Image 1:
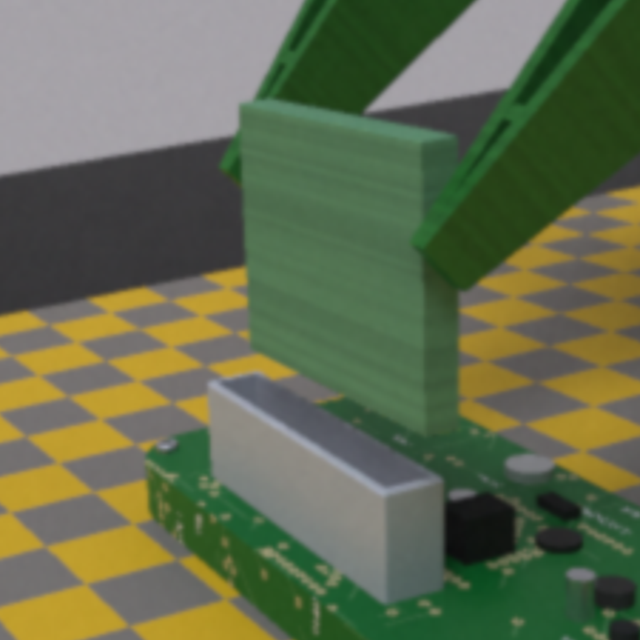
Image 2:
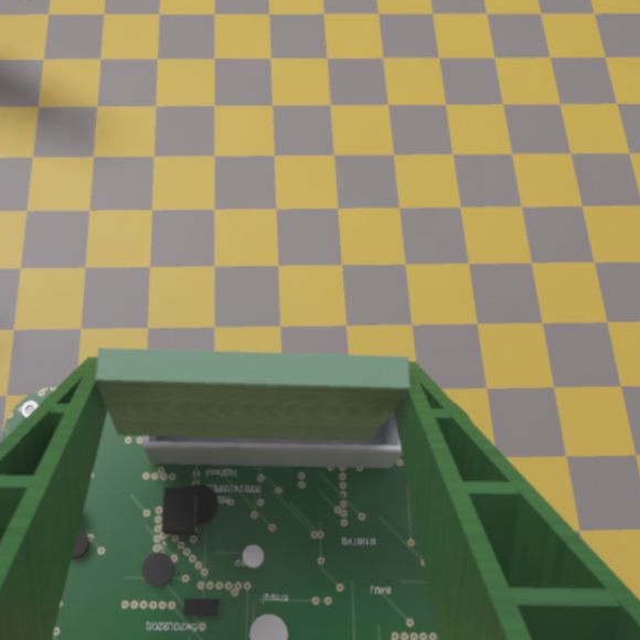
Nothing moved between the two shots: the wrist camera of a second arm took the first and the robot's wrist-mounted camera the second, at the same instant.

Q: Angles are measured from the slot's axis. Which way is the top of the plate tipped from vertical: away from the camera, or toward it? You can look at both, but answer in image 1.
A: away
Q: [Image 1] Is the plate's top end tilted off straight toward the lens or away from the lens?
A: Away from the lens, 2 degrees.
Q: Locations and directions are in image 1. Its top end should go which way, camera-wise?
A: Toward the camera.
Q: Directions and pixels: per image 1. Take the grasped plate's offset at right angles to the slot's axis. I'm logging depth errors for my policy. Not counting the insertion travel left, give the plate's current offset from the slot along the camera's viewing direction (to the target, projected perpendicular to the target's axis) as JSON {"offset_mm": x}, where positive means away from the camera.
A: {"offset_mm": -4.3}
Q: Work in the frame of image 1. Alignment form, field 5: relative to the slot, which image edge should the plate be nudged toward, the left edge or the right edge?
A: Left edge
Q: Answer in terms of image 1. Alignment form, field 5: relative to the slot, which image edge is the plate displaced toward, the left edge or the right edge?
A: Right edge
